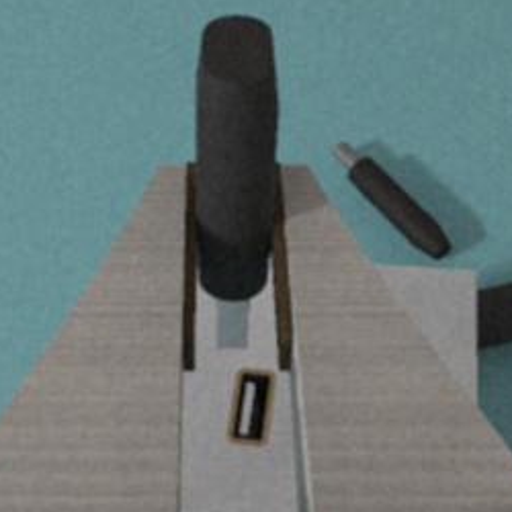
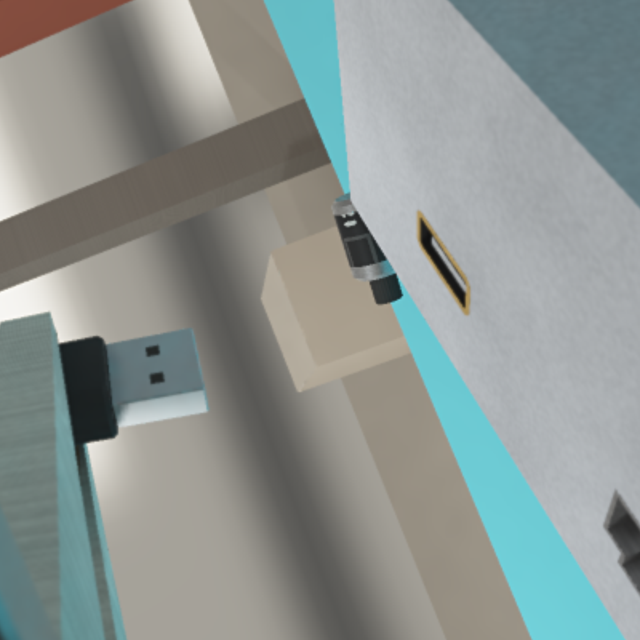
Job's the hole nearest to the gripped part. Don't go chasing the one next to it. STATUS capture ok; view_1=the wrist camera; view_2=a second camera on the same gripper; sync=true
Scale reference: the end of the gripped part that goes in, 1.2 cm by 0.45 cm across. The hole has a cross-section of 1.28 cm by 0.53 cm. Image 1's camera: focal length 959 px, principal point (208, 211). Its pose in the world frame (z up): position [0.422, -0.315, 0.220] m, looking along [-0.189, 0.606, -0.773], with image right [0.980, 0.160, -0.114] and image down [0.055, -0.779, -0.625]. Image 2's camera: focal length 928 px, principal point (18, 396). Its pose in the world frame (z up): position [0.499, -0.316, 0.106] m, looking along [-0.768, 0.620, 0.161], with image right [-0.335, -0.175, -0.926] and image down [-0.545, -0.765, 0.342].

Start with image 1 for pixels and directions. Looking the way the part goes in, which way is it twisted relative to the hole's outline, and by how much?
Counterclockwise, 9.7°

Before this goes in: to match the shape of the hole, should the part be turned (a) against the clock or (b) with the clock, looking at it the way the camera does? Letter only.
b

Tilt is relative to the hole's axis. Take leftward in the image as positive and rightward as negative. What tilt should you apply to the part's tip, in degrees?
-7.3°

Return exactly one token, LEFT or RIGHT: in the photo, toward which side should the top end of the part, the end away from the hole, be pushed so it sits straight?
LEFT

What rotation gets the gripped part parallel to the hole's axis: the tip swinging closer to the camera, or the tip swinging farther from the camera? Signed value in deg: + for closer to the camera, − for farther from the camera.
-6.2

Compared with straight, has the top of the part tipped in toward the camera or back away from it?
It has tipped 6.2 degrees back away from the camera.

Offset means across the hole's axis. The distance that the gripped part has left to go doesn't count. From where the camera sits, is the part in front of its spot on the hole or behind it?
in front
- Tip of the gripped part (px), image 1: (231, 317)
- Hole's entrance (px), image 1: (251, 406)
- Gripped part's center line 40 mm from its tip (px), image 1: (236, 97)
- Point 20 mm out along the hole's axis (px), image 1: (241, 347)
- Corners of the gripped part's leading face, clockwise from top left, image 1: (215, 286), (245, 286), (247, 350), (215, 350)
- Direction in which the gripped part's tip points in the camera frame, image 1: [0.00, 0.72, 0.69]
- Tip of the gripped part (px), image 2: (200, 368)
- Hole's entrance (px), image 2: (442, 262)
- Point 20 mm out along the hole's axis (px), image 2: (289, 318)
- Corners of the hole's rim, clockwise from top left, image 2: (420, 215), (467, 283), (465, 310), (420, 242)
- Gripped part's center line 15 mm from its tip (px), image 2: (88, 389)
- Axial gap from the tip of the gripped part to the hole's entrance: 3.3 cm
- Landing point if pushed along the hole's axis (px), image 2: (452, 277)
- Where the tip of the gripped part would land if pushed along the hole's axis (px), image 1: (249, 420)
